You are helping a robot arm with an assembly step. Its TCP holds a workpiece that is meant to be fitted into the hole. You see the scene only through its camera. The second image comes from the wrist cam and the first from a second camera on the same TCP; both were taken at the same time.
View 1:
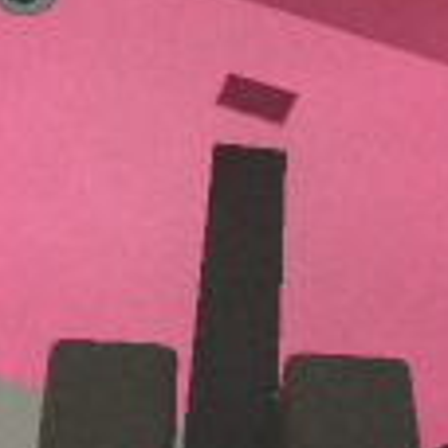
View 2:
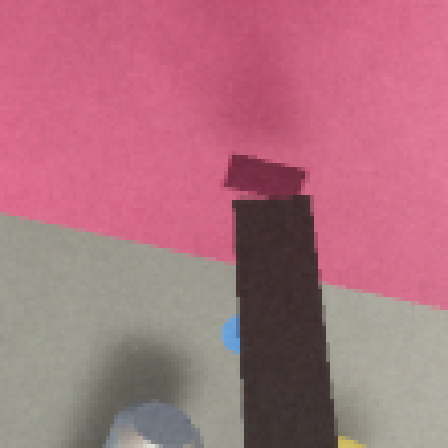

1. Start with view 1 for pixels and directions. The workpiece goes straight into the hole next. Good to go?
Not yet. Tilt the workpiece's back end 3° to the right and 2° further from the camera, pivoting on its tip. Twist it 16° clockwise, as seen from its back end. Shift the workpiece 1.1 mm to the right and 1.8 mm nearer to the camera. Then guide it straight in.
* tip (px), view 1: [248, 162]
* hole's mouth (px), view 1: [256, 100]
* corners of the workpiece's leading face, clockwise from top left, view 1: [213, 142], [286, 150], [282, 181], [210, 173]
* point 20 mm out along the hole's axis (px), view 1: [260, 220]
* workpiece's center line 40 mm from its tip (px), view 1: [228, 443]
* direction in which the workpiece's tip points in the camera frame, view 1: [0.05, -0.60, 0.80]
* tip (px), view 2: [272, 213]
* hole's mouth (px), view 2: [265, 180]
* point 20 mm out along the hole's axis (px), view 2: [261, 305]
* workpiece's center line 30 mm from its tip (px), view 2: [289, 437]
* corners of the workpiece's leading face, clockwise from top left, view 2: [232, 198], [310, 195], [310, 228], [234, 231]
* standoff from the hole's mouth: 8.4 mm
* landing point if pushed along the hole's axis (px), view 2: [272, 164]
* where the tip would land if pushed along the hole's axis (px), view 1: [247, 114]

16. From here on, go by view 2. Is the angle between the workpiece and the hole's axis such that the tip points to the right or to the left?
left

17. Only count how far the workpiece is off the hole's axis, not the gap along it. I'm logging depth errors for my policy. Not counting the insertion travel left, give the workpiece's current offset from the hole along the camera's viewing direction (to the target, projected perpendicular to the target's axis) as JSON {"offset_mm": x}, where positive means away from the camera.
{"offset_mm": -1.9}

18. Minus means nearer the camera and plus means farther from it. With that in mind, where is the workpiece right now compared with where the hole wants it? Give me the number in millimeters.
-1.9 mm
